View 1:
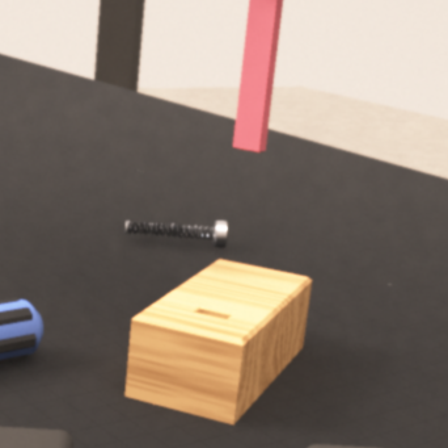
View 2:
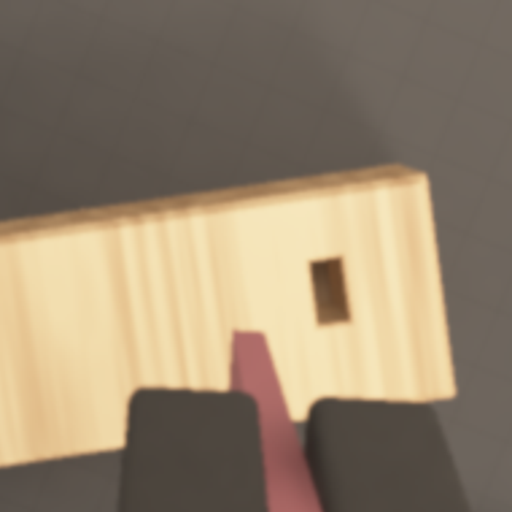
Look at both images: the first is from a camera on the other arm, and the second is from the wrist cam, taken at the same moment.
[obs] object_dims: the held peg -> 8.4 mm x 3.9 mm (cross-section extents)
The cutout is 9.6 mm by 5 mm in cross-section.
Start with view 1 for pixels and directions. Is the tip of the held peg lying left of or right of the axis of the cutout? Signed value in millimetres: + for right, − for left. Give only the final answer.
4.7
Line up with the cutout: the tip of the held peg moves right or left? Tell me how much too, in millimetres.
4.7 mm left
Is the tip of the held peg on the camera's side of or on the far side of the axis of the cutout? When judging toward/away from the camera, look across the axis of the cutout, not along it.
Far side
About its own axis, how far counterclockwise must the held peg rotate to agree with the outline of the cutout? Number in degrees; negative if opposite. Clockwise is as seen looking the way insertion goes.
12
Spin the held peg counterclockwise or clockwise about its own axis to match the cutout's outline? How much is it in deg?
12° counterclockwise
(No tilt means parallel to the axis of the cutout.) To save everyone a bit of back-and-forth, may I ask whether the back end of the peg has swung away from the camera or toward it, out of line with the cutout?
Away
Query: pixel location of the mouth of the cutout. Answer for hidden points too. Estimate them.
(213, 312)
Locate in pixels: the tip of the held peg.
(249, 149)
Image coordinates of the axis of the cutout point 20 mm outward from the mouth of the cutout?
(221, 245)
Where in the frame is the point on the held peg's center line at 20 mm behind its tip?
(257, 78)
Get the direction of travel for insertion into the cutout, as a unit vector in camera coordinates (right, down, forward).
[-0.08, 0.95, 0.31]
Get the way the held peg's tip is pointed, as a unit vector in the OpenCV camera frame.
[-0.09, 0.96, 0.28]
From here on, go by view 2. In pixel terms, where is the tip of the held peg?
(246, 366)
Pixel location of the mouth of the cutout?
(329, 291)
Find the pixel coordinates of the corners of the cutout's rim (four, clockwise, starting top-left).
(307, 261), (342, 256), (351, 321), (316, 326)
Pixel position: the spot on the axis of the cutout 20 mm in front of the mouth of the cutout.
(348, 312)
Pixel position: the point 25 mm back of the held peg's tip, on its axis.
(257, 417)
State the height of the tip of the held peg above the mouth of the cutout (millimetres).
44.6
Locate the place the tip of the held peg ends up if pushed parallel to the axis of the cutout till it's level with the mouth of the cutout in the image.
(222, 307)
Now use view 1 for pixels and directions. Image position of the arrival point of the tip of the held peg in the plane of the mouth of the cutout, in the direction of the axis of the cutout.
(231, 298)
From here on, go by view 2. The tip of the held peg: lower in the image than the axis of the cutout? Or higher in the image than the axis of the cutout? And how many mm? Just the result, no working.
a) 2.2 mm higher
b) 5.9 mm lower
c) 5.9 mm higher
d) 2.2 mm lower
d
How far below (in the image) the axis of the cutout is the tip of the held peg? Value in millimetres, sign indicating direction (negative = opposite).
2.2
